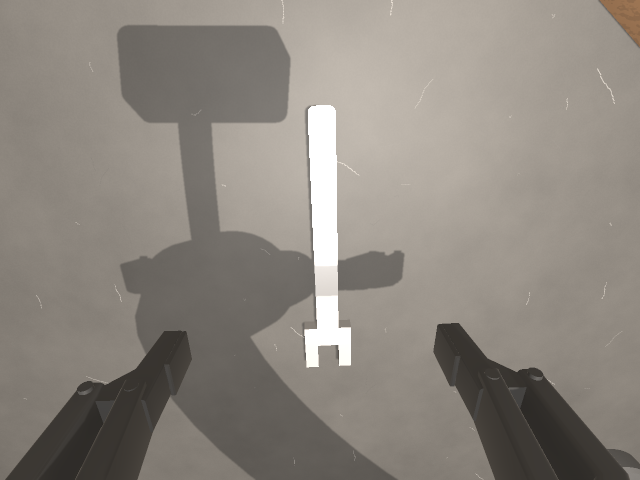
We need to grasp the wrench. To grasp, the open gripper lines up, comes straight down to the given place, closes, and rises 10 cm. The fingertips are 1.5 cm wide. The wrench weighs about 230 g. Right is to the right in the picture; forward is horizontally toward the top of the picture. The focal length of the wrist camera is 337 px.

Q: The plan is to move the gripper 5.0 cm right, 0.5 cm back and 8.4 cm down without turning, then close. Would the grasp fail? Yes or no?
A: No

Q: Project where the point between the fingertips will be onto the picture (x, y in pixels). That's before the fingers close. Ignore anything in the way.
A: [386, 263]

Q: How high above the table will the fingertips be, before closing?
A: 0.6 cm

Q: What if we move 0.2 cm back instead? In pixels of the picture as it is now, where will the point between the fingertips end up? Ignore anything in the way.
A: [313, 344]

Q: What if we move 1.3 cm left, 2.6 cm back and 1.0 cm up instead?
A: [285, 405]

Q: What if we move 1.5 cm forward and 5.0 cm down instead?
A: [311, 259]

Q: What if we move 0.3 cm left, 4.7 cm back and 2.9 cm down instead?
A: [308, 373]

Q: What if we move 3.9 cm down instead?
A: [312, 293]

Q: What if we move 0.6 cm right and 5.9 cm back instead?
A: [325, 434]

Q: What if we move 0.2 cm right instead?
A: [318, 341]

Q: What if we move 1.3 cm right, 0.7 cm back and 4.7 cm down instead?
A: [335, 295]
